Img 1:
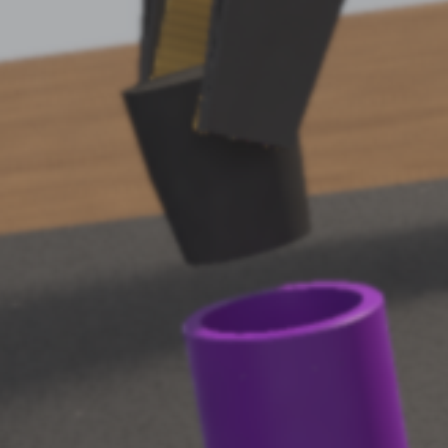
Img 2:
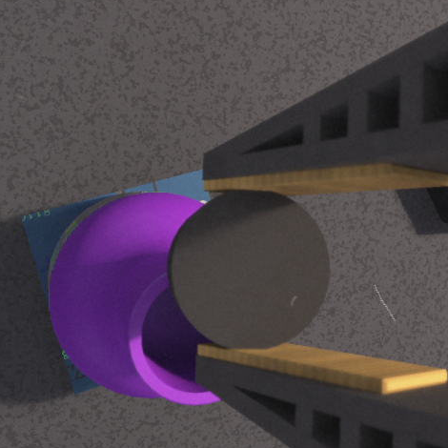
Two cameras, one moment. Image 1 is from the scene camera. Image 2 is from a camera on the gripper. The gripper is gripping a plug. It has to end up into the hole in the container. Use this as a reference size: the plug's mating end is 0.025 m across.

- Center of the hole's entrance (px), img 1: (281, 309)
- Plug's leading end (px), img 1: (248, 246)
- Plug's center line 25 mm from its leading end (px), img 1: (207, 97)
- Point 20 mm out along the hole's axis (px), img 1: (259, 184)
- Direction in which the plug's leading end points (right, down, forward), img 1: [0.27, 0.96, 0.07]
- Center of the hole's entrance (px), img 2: (201, 334)
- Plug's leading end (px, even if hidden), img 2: (221, 265)
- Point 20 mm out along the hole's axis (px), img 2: (224, 355)
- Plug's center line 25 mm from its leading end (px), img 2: (247, 268)
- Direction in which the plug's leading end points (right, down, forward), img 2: [-0.26, 0.04, 0.96]
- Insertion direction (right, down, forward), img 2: [-0.33, -0.04, 0.94]
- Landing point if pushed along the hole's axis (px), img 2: (212, 261)
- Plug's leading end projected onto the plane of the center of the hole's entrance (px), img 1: (256, 290)

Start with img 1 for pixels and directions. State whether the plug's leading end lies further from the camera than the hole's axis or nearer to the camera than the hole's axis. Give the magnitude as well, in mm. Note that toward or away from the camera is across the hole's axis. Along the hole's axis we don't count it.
Further, 15.4 mm

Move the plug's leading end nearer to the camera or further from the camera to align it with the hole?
Nearer

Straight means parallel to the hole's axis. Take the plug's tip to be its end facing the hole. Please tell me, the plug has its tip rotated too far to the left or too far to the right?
Too far to the right.

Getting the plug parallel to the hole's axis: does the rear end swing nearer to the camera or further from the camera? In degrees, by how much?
Nearer, 3°

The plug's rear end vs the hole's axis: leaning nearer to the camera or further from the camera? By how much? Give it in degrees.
Further, 3°
